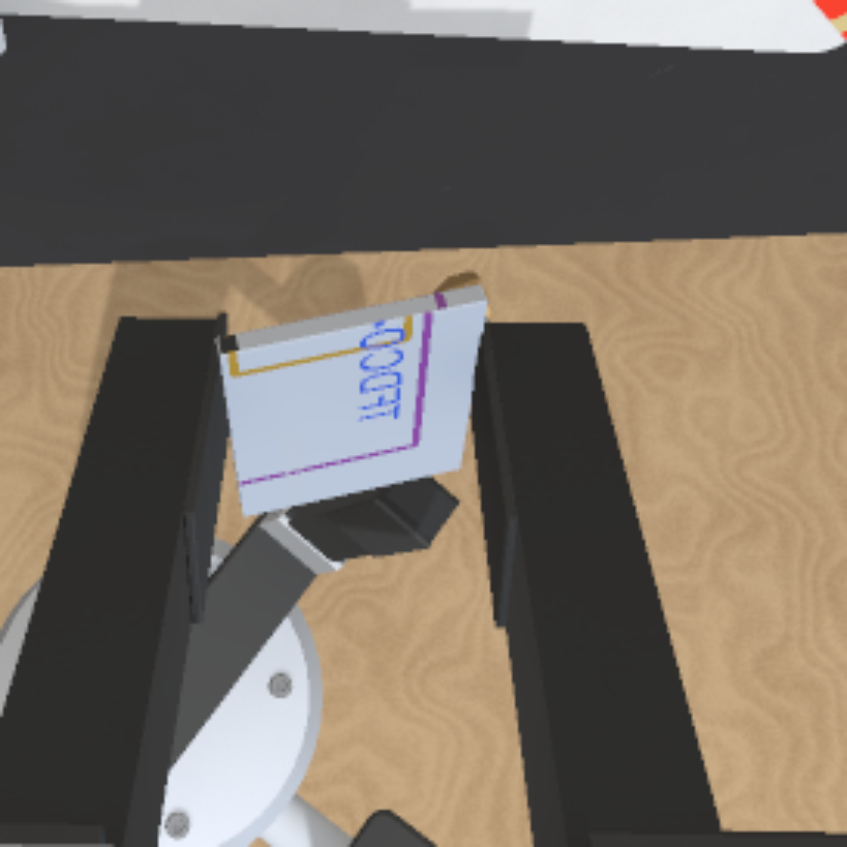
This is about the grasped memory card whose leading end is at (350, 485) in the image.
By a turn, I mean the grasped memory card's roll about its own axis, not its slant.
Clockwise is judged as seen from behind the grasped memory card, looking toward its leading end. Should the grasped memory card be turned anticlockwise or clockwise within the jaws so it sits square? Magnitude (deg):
15° clockwise
